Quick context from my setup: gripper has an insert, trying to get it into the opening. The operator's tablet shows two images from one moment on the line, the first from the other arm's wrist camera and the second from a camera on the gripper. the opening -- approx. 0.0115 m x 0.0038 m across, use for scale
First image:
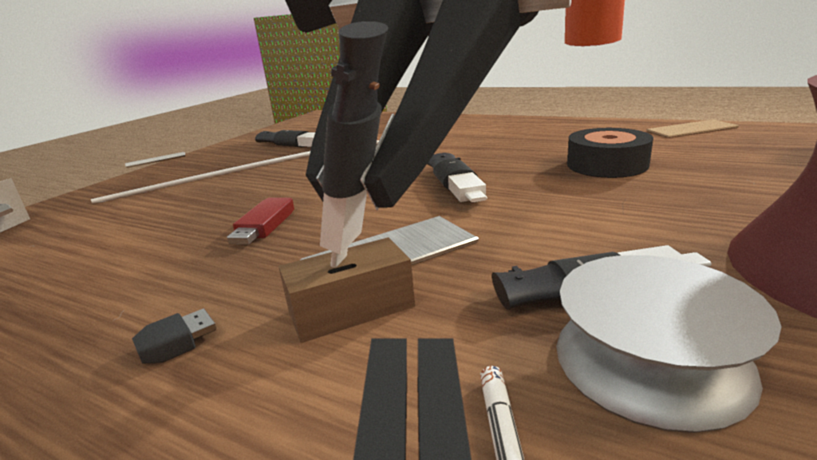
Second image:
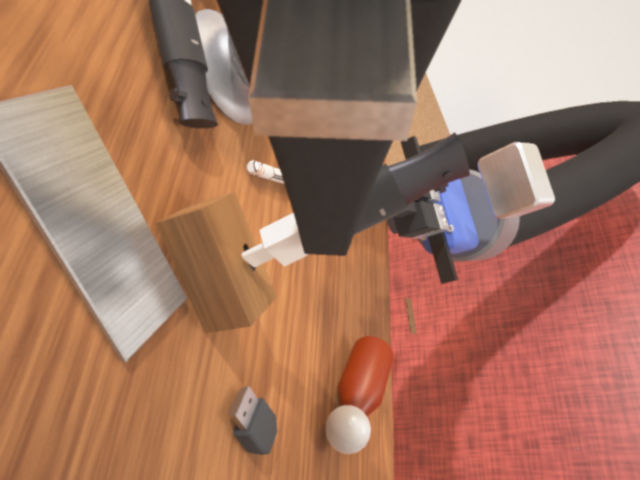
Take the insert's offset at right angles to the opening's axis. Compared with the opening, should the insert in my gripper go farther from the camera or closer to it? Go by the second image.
It should go farther from the camera.

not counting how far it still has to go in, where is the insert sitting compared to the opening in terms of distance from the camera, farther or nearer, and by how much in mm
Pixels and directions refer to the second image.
nearer, 3.9 mm

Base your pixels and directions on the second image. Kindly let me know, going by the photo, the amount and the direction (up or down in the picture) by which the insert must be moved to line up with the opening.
Up, 1.1 mm

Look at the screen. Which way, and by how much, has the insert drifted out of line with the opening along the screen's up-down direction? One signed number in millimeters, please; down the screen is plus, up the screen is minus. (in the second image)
+1.1 mm

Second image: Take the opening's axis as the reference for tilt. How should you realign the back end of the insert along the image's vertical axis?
Tilt it down

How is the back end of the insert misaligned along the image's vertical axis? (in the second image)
Tilted up

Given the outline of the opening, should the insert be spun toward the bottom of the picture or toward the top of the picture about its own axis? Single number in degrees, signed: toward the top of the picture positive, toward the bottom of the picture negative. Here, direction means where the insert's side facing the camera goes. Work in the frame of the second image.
44

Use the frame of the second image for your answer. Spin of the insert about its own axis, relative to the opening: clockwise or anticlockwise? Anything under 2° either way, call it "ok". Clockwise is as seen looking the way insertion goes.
Anticlockwise

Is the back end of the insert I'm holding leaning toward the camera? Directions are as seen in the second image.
No.

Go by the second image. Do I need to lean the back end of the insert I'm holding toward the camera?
Yes.
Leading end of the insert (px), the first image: [338, 260]
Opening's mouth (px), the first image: [342, 268]
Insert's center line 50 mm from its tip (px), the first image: [351, 144]
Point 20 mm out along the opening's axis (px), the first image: [334, 220]
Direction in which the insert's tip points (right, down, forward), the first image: [-0.17, 0.79, 0.59]
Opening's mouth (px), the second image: [249, 257]
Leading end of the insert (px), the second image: [248, 260]
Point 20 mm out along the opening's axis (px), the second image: [294, 246]
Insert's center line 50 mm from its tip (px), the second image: [367, 201]
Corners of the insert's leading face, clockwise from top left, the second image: [241, 252], [253, 263], [254, 267], [242, 257]
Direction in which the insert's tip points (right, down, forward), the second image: [-0.88, 0.43, 0.20]
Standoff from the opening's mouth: 1.6 mm
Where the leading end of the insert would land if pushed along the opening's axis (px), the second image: [244, 261]
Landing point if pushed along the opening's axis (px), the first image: [339, 264]
